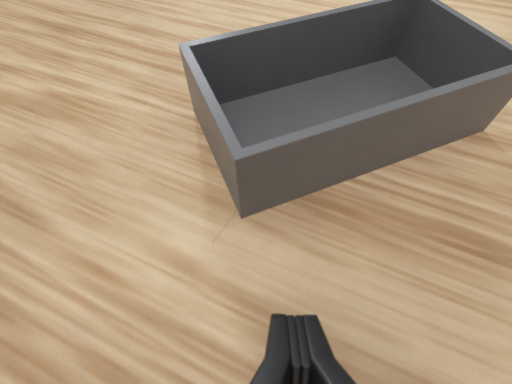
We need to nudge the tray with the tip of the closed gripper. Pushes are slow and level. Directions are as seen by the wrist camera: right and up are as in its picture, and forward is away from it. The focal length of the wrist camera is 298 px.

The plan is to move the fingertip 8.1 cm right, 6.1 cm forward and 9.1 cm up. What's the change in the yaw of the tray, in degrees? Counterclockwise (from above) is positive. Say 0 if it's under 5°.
17
